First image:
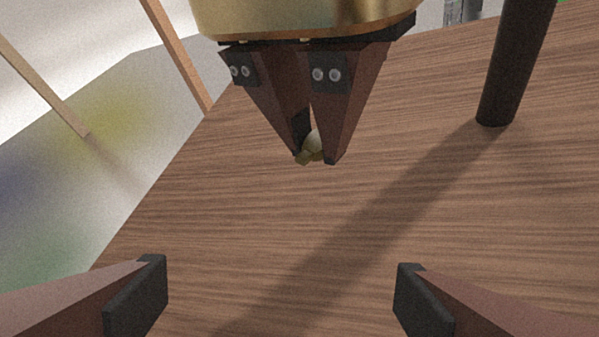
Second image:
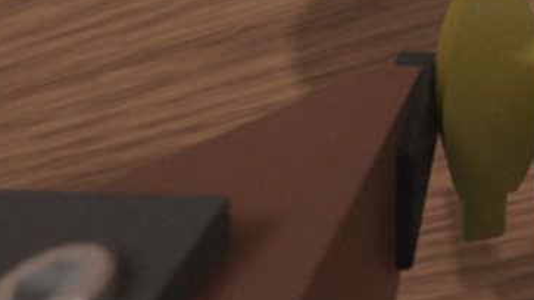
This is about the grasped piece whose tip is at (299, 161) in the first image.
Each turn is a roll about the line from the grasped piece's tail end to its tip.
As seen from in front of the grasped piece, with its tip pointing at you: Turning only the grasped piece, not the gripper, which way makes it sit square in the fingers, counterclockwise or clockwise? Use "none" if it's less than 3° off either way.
counterclockwise

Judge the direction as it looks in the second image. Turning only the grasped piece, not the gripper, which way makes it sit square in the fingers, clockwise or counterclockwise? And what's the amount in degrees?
clockwise, 14°

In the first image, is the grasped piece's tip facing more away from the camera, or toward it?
toward
